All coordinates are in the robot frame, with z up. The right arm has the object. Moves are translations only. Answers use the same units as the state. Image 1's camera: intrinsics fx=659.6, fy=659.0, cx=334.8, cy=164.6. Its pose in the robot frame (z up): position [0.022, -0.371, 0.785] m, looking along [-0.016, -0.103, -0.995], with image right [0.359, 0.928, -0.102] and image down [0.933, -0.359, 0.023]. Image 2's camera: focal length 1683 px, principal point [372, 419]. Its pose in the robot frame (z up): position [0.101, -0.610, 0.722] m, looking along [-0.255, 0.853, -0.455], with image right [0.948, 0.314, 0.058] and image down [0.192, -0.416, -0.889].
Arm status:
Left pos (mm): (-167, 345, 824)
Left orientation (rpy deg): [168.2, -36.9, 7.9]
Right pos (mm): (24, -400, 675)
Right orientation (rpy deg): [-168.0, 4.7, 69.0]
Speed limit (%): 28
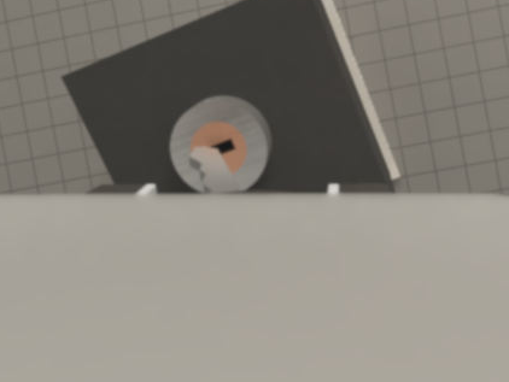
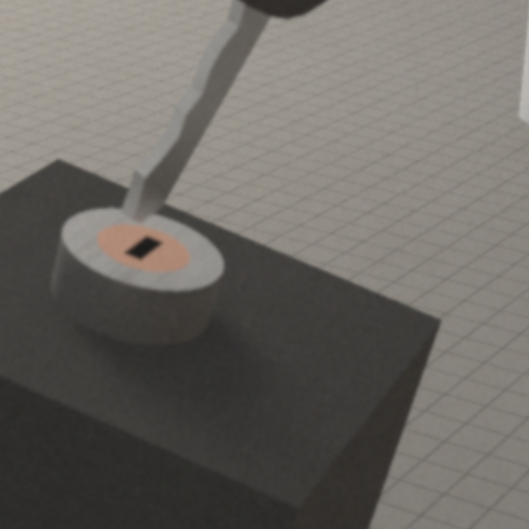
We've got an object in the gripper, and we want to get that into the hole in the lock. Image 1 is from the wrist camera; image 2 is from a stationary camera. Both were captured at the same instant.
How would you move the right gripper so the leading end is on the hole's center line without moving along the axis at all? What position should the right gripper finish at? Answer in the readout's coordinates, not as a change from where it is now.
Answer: (26, -397, 675)
